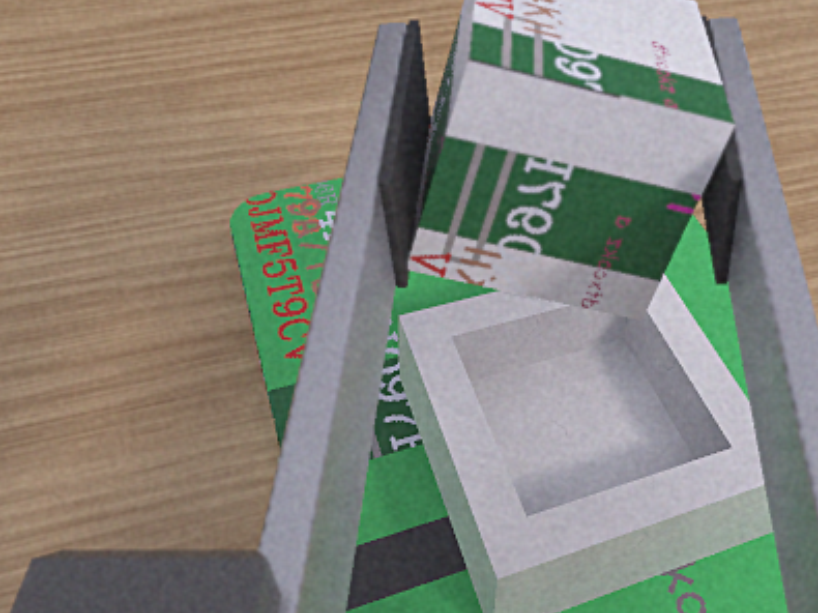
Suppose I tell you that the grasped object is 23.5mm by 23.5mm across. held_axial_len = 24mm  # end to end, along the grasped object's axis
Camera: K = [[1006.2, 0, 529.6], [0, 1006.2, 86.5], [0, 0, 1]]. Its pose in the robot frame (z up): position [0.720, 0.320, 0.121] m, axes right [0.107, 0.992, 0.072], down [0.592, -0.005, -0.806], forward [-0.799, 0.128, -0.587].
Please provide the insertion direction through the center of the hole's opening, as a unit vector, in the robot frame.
[0.00, 0.00, -1.00]
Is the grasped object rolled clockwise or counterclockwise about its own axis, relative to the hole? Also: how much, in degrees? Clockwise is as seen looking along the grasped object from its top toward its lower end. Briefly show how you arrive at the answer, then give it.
Across its lower end, its midline runs from (417, 193) to (631, 241)
Matched to the hole, that would run from (422, 222) to (620, 213)
So it's rolled about 23° clockwise
So: 23° clockwise
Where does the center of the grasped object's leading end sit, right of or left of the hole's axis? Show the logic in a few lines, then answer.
Lower end at (526, 218), hole at (586, 389)
Gap along the axis ≈ 32.3 mm
Pushed straight in, it lands at (508, 407)
Its miss has a component of 75.0 px left
Scale that way ≈ 7.96 px/mm
Offset = 75.0 / 7.96 = 9.4 mm
So: left
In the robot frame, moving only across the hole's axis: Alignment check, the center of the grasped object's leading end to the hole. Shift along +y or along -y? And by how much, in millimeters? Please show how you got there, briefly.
Move right ≈ 9.4 mm, along [0.23, 0.97, 0.00]
Move farther from the camera ≈ 4.4 mm, along [-0.97, 0.23, 0.00]
y: 9.4 × 0.97 + 4.4 × 0.23 = 10.1 mm
So: 10.1 mm +y
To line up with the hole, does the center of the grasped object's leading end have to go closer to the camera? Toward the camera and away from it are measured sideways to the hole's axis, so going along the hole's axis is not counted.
no
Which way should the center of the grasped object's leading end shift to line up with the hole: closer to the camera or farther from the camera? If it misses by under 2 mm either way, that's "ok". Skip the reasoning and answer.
farther
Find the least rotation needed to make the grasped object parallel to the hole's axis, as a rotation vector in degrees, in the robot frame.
[13, 3, 0]
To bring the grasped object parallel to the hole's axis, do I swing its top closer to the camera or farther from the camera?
closer
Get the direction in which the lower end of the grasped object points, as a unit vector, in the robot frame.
[0.06, -0.22, -0.97]
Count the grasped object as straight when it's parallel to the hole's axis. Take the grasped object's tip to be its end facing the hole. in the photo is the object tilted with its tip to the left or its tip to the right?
left
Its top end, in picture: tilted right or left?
right
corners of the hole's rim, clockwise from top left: (451, 336), (633, 288), (732, 447), (526, 516)
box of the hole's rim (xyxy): [451, 288, 732, 516]
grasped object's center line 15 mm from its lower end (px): (568, 102)
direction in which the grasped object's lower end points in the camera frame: [-0.28, 0.82, 0.50]
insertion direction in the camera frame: [-0.07, 0.81, 0.59]
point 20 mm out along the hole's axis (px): (604, 280)
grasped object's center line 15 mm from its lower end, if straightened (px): (536, 104)
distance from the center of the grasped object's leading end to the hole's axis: 10.4 mm
